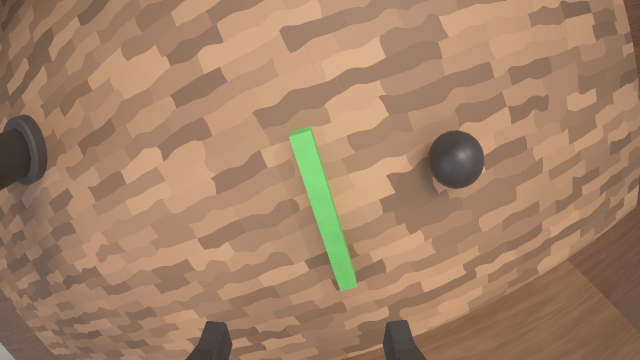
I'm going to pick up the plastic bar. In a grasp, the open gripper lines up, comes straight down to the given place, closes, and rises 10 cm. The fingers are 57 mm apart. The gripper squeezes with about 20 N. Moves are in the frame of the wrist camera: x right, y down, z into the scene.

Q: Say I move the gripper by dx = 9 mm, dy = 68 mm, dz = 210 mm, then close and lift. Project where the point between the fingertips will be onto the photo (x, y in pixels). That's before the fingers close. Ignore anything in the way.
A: [323, 295]

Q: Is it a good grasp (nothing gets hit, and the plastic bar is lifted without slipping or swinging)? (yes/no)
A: no

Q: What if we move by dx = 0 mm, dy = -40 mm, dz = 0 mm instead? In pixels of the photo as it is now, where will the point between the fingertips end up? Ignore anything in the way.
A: [304, 230]

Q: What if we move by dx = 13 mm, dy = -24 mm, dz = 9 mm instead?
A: [341, 268]

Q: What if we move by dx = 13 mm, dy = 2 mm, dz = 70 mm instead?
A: [333, 279]

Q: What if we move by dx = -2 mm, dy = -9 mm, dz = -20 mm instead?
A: [295, 343]

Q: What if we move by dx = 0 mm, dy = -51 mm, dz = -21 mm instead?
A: [300, 202]

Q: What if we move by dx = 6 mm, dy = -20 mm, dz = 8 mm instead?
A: [321, 279]

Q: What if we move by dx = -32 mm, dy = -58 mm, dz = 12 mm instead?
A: [222, 175]
